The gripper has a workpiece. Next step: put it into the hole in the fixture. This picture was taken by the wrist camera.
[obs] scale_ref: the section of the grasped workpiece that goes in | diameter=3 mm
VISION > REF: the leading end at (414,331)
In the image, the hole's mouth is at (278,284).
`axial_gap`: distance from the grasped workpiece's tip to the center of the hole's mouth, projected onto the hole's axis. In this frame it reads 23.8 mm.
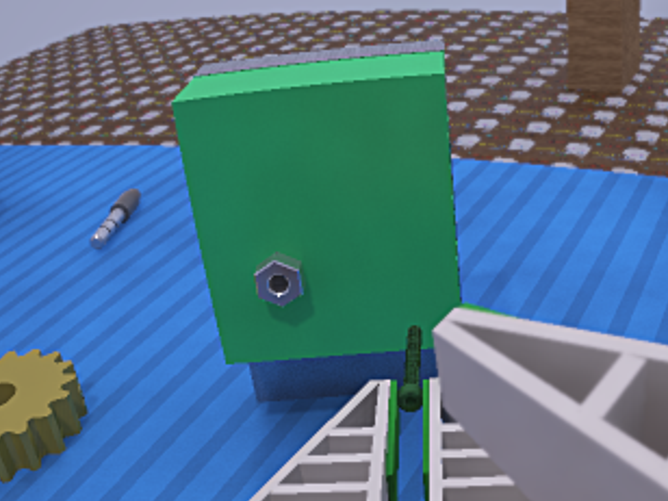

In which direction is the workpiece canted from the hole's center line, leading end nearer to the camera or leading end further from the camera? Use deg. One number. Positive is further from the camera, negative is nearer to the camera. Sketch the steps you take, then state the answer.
If it were straight, the workpiece would be seen about 30° from end-on
It's seen about 29° from end-on
Its rear end leans 30 - 29 = 1° nearer to the camera, so its leading end points further from the camera
Answer: +1

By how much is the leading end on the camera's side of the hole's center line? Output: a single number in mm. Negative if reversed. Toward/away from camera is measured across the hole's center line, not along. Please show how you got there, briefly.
Leading end at (414,331), hole at (278,284)
Gap along the axis ≈ 23.8 mm
Pushed straight in, it lands at (416,277)
Its miss has a component of 29.2 px nearer to the camera
Scale that way ≈ 3.92 px/mm
Offset = 29.2 / 3.92 = 7.4 mm
Answer: +7.4

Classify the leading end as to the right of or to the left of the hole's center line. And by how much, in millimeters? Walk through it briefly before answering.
Leading end at (414,331), hole at (278,284)
Gap along the axis ≈ 23.8 mm
Pushed straight in, it lands at (416,277)
Its miss has a component of 134.9 px to the right
Scale that way ≈ 4.4 px/mm
Offset = 134.9 / 4.4 = 30.7 mm
Answer: right, 30.7 mm

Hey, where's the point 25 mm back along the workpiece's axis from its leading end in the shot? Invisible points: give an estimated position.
(410,398)

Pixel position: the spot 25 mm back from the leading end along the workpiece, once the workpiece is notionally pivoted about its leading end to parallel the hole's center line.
(413,401)
